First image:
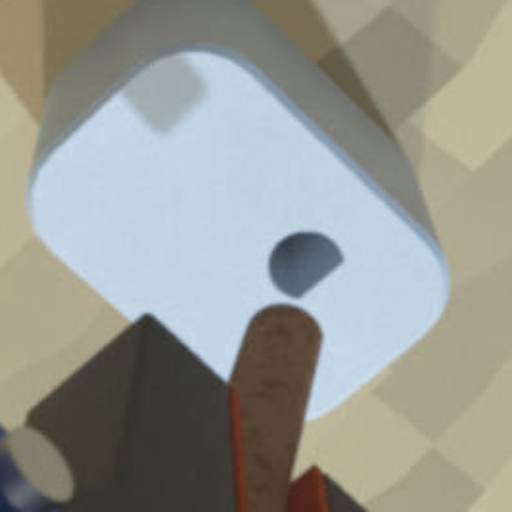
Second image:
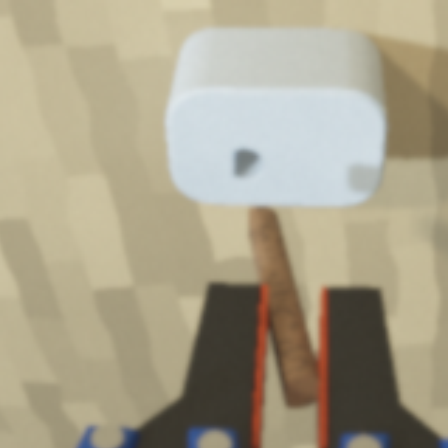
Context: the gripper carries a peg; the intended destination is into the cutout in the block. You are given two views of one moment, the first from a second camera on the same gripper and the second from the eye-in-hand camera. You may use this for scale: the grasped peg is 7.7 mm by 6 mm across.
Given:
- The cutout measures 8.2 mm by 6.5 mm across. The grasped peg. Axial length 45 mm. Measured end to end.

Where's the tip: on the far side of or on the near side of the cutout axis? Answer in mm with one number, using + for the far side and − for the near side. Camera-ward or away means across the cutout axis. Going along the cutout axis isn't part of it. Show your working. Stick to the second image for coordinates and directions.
The second image: tip at (259, 221), cutout at (244, 164)
The first image: tip at (284, 339), cutout at (305, 265)
Let g be the gap along the axis, d the offset away from the second image's camera, and s the offset to the right in the second image
s ≈ 3.8 mm
In the second image it looks 10.6 mm out along the axis: 0.63 g + 0.78 d - 0.01 s = 10.6
In the first image it looks 6.7 mm out along the axis: 0.47 g - 0.43 d - 0.77 s = 6.7
Solving: g = 19.0 mm, d = -1.7 mm
=> -1.7
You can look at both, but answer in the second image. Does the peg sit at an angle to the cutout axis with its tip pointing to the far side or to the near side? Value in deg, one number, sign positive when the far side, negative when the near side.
5
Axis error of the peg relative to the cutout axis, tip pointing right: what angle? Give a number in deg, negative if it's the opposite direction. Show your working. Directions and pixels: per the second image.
Tip at (259, 221)
30 mm back along its center line: (284, 329)
If it were straight, that would be at (250, 339)
The difference has a component of 33.0 px right
At about 5.96 px/mm, that's 33.0 / 5.96 = 5.5 mm
Its rear end leans asin(5.5 / 30) = 11° that way, so its tip points left
=> -11
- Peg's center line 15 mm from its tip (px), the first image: (262, 415)
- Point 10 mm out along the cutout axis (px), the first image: (313, 311)
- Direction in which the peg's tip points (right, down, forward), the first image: [0.20, -0.28, 0.94]
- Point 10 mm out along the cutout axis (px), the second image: (241, 195)
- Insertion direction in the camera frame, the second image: [0.03, -0.55, 0.83]
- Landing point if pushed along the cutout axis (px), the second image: (263, 160)
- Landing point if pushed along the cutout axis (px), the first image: (273, 248)
